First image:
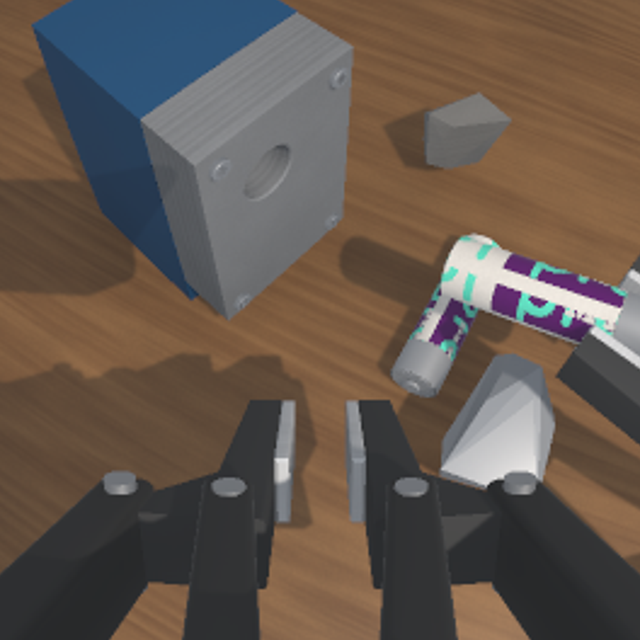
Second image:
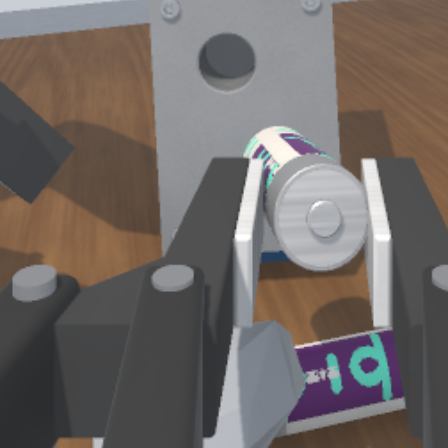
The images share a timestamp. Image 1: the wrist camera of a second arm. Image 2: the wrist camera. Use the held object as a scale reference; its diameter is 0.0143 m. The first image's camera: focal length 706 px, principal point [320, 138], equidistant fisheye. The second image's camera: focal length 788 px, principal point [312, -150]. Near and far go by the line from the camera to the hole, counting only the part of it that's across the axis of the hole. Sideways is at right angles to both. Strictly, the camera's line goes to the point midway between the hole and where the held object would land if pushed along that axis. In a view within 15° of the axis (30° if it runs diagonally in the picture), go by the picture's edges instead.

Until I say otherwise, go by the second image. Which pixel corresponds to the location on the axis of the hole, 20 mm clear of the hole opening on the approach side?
[217, 86]
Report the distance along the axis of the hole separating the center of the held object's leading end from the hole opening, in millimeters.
43.9
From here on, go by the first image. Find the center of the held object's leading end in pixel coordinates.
[453, 265]
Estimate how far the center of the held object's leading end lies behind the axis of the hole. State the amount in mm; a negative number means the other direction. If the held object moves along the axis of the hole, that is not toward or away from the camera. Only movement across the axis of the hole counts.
15.1
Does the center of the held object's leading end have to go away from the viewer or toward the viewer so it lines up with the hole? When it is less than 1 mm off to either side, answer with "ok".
toward
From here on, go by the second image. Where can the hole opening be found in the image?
[226, 63]
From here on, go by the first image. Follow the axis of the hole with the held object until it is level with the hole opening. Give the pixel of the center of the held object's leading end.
[312, 162]
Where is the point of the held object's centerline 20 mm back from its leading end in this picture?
[534, 294]
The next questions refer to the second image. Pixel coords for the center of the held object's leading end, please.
[277, 162]
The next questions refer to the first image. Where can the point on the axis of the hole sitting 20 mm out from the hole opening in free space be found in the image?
[333, 223]
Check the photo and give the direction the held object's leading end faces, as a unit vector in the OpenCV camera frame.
[-0.83, -0.26, 0.49]
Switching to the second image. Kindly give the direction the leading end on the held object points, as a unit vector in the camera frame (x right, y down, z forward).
[-0.18, 0.22, 0.96]
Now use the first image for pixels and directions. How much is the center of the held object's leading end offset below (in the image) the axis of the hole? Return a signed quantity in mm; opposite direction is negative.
-8.4
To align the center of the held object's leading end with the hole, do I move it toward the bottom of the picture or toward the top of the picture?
down
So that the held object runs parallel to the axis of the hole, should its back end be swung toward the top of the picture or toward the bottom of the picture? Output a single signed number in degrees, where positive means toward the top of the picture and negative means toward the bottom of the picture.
-15.4
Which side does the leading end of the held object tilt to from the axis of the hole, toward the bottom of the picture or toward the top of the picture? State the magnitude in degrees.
15.4 deg down
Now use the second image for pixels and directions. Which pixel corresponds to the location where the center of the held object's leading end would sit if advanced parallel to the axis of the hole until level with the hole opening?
[284, 95]
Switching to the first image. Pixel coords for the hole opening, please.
[269, 173]
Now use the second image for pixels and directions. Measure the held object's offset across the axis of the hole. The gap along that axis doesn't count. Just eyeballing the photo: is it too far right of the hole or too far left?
It's too far right.
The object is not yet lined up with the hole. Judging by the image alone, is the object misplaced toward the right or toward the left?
Toward the right
